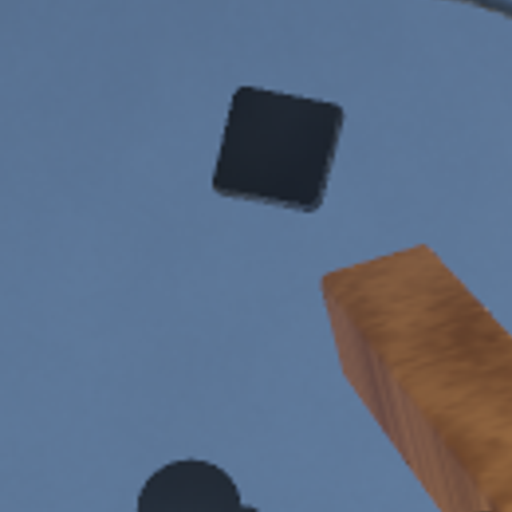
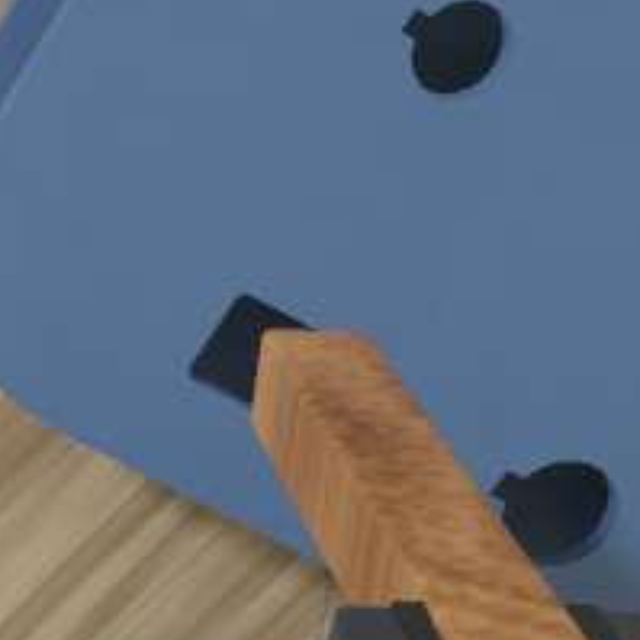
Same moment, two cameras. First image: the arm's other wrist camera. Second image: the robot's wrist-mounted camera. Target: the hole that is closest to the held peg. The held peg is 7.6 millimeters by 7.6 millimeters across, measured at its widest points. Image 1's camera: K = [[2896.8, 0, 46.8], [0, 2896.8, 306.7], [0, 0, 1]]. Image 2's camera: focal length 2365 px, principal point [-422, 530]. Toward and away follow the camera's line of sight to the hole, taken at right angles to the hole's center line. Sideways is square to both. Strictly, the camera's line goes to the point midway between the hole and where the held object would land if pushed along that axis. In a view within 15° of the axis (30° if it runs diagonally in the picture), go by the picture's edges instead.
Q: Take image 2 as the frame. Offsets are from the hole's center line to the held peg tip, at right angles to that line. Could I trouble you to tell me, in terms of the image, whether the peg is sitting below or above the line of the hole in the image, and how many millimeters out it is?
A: Above, 6.3 mm
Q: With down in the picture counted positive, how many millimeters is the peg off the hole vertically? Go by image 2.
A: -6.3 mm
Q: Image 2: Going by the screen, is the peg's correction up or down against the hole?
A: The correction is down on the screen.
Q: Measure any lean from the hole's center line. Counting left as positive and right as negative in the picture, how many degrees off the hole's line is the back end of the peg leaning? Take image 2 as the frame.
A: 4°
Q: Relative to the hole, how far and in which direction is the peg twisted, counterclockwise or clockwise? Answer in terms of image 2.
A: It's twisted 28° counterclockwise.
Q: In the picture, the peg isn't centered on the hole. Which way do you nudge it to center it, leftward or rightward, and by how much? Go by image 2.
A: Rightward, 2.8 mm
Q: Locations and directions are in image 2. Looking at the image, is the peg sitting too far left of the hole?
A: Yes
